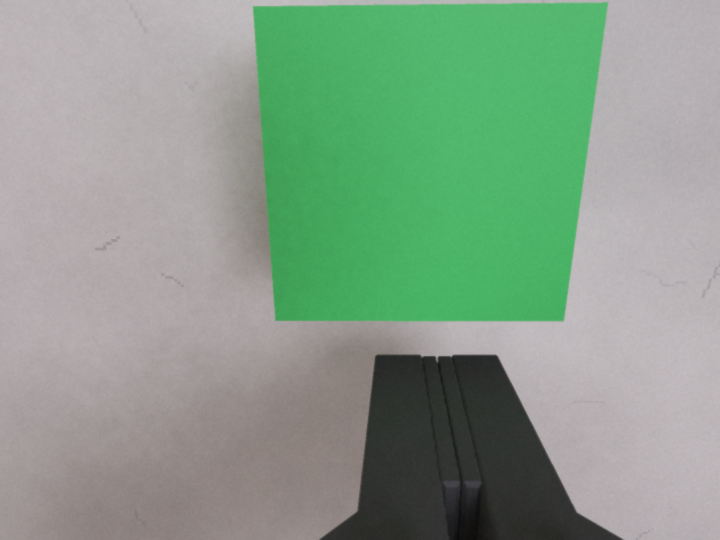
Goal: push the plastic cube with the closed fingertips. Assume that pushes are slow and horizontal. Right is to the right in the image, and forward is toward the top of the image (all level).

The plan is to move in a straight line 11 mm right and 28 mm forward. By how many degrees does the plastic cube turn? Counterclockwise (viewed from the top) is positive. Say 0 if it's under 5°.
17

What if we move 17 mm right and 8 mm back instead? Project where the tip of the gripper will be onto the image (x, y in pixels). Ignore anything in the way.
[529, 443]

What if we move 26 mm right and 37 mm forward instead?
[631, 185]

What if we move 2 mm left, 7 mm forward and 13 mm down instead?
[418, 328]

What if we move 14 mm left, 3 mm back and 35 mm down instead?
[357, 321]

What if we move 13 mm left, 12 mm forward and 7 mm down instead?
[357, 318]

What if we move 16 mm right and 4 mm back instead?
[528, 423]
